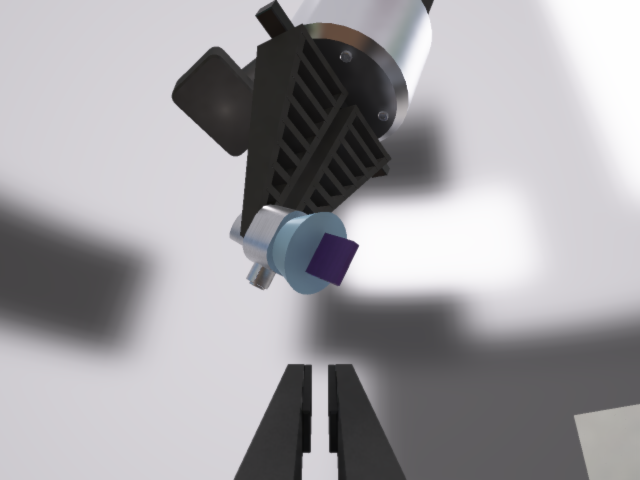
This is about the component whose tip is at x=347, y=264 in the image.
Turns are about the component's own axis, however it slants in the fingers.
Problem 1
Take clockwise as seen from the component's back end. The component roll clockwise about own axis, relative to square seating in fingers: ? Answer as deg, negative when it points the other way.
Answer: 11

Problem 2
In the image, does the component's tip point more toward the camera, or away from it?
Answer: Toward

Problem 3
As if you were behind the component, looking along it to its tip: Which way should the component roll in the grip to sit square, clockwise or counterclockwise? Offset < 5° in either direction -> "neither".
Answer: Counterclockwise

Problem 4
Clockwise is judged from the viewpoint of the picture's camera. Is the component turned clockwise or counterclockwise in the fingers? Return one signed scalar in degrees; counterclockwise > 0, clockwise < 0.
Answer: 11
